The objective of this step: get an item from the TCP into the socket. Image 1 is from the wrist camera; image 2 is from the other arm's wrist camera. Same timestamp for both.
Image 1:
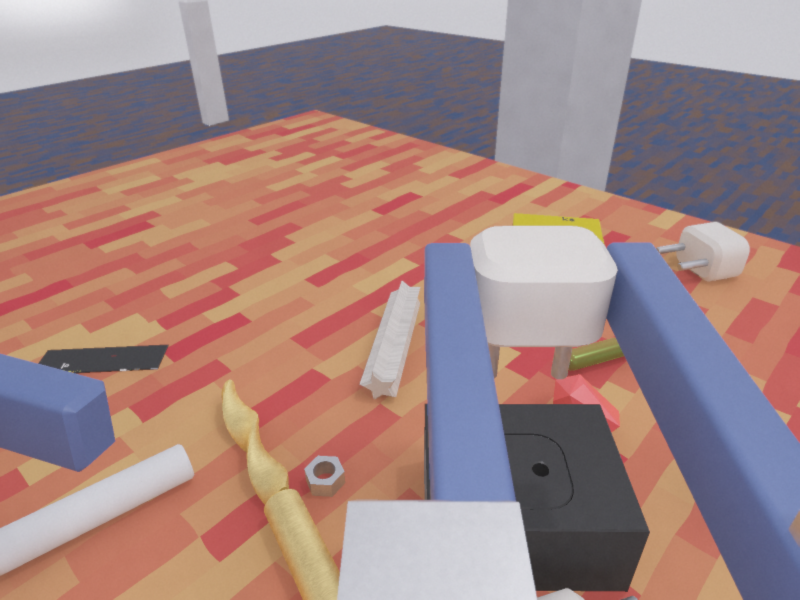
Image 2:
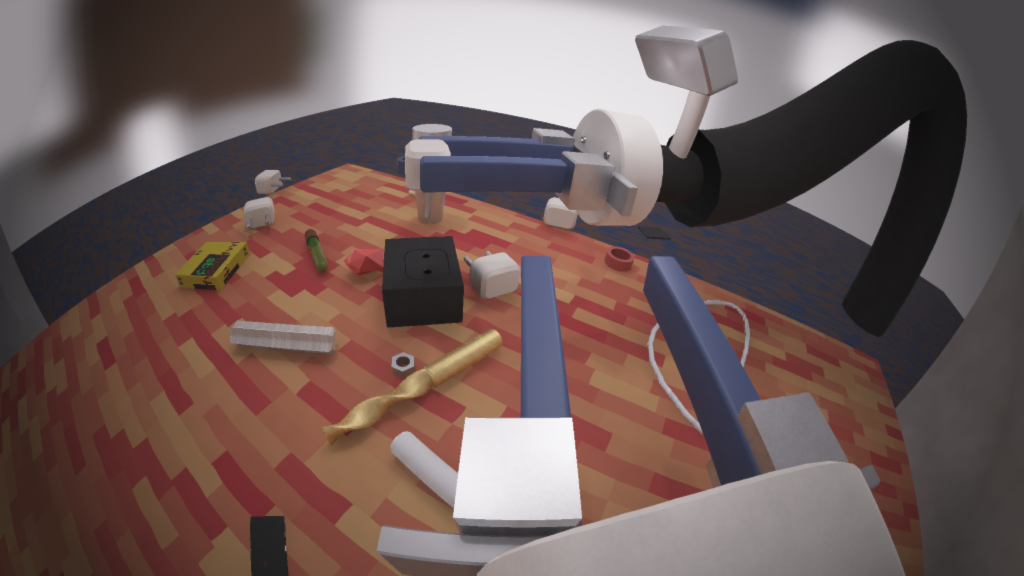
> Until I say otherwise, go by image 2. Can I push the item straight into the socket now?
Yes. It's lined up and straight, so guide it straight in.
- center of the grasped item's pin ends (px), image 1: (523, 375)
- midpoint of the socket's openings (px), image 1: (510, 468)
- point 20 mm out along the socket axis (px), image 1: (516, 423)
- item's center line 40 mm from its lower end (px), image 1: (541, 247)
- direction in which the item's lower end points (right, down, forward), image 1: [0.01, 0.84, 0.55]
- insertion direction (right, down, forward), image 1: [0.01, 0.84, 0.55]
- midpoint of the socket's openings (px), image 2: (426, 263)
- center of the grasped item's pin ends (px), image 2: (426, 210)
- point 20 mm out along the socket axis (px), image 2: (426, 236)
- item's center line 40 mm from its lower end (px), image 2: (427, 146)
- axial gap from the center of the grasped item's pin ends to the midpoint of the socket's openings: 38.5 mm
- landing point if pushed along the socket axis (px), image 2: (426, 263)
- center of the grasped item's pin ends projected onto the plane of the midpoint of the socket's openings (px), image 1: (510, 469)
